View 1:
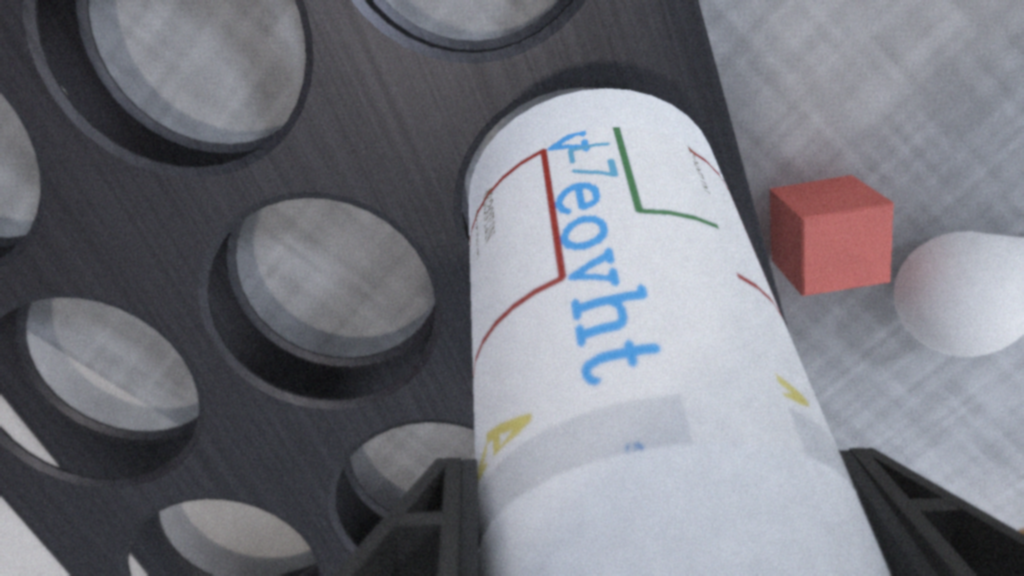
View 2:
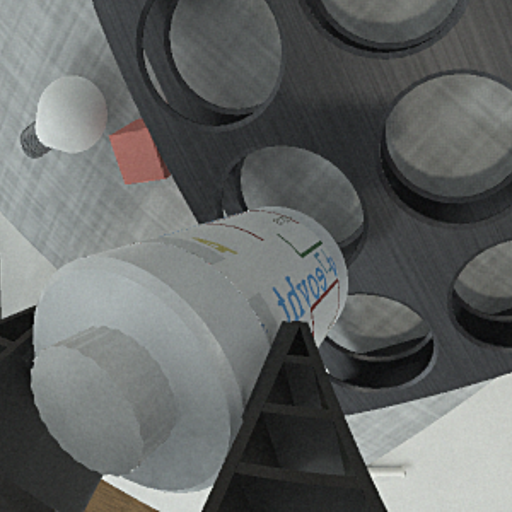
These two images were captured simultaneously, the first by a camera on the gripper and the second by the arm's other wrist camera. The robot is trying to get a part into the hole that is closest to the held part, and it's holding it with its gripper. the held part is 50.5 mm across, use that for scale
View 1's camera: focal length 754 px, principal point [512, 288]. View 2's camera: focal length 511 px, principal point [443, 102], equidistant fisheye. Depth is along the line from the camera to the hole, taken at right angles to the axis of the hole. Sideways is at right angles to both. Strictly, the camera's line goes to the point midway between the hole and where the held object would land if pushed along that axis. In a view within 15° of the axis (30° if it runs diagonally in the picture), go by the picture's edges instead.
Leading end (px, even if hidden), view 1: [590, 192]
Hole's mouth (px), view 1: [580, 209]
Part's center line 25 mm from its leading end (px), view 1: [608, 276]
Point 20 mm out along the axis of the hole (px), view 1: [590, 239]
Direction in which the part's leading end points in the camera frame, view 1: [-0.06, -0.71, 0.70]
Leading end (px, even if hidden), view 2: [280, 275]
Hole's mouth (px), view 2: [289, 217]
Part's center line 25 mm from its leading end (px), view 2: [254, 294]
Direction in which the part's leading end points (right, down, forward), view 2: [0.02, 0.09, 1.00]
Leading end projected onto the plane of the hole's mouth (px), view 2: [295, 243]
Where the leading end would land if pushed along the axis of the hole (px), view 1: [579, 162]

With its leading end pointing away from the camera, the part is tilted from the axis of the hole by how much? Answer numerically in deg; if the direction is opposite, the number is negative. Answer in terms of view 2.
16.6

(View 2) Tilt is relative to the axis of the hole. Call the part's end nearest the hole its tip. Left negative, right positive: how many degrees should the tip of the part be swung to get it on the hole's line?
-11.8°

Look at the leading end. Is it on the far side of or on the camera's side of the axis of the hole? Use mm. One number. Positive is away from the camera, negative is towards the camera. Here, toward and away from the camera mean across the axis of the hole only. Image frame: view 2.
9.8

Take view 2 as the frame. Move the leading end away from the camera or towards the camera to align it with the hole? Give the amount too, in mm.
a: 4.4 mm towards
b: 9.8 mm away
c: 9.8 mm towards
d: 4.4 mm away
c
